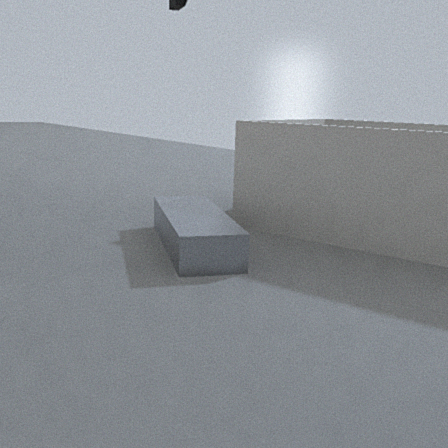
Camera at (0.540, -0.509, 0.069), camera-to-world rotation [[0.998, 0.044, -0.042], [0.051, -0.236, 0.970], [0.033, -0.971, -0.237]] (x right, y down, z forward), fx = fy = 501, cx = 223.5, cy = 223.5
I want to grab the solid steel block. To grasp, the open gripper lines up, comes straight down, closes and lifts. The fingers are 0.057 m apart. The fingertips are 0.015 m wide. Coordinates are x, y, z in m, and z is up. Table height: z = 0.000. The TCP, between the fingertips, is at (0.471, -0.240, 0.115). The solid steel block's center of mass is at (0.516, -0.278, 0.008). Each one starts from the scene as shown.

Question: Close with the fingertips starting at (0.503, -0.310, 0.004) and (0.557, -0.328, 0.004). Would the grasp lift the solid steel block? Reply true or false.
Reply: false

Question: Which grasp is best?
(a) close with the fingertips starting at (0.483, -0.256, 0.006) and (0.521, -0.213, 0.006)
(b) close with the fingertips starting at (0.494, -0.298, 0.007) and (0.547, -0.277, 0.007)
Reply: (b)

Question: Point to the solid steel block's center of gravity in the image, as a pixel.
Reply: (194, 229)

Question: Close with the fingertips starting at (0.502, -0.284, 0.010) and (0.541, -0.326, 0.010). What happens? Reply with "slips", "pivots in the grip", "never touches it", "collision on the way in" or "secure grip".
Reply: collision on the way in

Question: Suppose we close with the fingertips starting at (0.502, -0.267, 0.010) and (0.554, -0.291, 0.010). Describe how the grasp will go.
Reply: A finger hits the solid steel block on the way in.

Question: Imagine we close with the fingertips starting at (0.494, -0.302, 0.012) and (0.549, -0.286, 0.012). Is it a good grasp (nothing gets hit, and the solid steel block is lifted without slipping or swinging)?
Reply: Yes

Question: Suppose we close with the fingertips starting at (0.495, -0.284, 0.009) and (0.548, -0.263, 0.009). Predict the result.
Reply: A finger hits the tray on the way in.
